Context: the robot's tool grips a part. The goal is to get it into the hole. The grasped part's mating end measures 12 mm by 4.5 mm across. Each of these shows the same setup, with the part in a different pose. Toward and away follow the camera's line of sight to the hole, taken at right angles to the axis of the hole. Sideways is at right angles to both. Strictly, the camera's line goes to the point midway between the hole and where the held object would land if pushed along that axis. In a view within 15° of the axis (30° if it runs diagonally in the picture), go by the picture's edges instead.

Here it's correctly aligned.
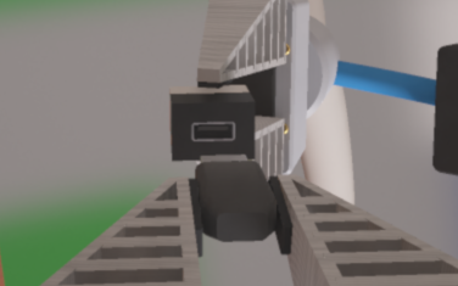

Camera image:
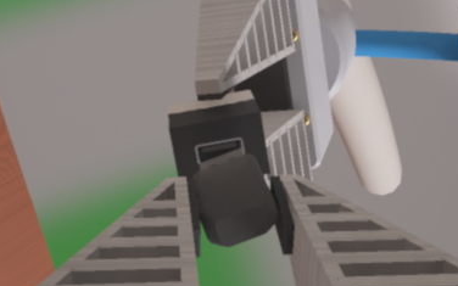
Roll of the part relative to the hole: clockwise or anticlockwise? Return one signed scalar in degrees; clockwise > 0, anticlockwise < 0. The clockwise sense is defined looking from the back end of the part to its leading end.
-10
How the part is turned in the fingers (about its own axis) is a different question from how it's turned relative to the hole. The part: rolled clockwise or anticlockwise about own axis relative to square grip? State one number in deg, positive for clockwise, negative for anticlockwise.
-20
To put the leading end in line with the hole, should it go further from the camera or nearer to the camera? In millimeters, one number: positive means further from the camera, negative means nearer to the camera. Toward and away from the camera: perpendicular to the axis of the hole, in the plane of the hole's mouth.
0.1
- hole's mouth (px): (220, 151)
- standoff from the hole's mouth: 9.3 mm

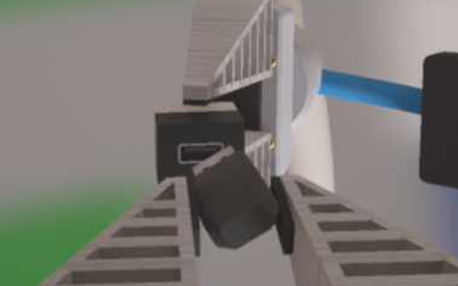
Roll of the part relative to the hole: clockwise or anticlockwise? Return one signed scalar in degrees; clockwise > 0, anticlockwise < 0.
-29
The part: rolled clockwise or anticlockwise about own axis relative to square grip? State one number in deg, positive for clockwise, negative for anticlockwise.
-29
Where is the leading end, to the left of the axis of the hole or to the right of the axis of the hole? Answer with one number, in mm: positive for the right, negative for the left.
2.8
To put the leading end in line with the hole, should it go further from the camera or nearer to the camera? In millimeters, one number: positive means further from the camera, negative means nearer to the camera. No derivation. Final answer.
2.8
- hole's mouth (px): (201, 153)
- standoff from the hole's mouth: 19.0 mm

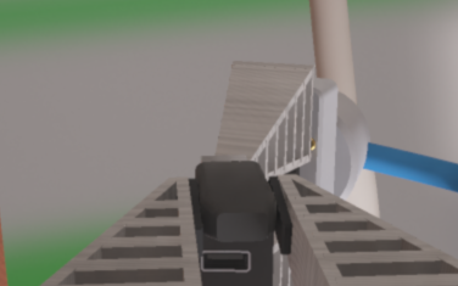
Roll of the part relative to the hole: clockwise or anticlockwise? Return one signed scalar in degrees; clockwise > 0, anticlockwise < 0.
-1
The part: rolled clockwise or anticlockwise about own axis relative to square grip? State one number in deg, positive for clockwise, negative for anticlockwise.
0
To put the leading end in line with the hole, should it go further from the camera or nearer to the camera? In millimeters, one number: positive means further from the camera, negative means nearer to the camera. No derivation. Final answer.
27.5
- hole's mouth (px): (225, 261)
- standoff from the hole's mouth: 0.9 mm

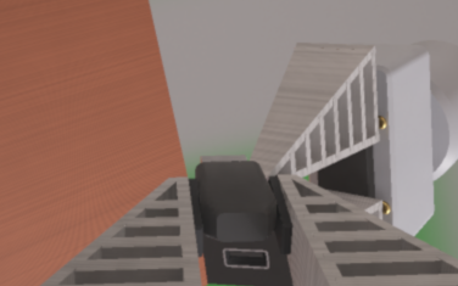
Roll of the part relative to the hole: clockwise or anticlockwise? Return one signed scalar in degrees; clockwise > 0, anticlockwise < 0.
7
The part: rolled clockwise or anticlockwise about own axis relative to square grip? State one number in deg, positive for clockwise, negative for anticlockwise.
0
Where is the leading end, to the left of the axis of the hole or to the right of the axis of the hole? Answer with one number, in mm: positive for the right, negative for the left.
-16.6
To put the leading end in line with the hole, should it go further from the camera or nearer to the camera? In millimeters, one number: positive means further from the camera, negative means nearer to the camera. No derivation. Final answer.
30.3
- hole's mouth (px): (246, 258)
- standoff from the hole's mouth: 10.2 mm

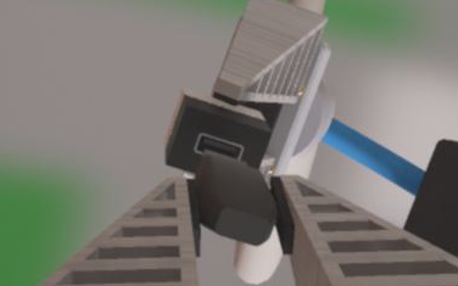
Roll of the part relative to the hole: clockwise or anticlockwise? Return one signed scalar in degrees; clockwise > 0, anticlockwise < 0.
0
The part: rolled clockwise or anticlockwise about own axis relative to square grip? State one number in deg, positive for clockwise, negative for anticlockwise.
19
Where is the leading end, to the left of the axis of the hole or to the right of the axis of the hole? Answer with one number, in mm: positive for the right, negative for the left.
0.0
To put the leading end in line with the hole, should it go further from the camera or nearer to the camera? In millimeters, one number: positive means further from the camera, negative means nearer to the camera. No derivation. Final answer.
0.0
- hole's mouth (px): (218, 148)
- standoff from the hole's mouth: 11.9 mm

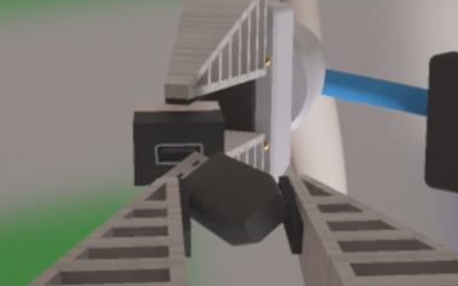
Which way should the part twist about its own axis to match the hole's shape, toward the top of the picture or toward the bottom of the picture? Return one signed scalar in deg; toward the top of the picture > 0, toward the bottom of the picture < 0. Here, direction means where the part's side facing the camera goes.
28
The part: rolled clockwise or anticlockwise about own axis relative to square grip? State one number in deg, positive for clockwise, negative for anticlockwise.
-29
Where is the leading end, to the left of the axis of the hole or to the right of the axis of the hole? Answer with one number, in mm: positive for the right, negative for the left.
0.1
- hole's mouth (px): (179, 154)
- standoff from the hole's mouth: 13.6 mm

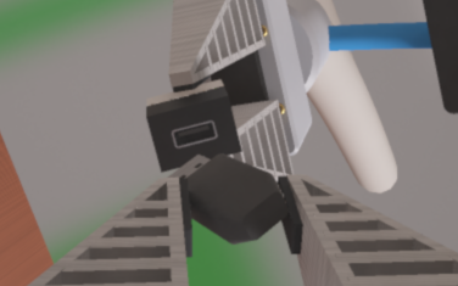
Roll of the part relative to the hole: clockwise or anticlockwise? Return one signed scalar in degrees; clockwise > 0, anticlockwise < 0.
-14
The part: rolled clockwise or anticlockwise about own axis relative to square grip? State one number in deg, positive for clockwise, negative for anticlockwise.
-28
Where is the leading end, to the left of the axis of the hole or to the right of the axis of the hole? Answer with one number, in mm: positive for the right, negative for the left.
-4.6
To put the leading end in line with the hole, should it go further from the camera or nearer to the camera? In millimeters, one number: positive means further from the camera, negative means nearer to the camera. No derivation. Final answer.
-1.1
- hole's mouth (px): (194, 134)
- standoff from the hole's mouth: 29.1 mm
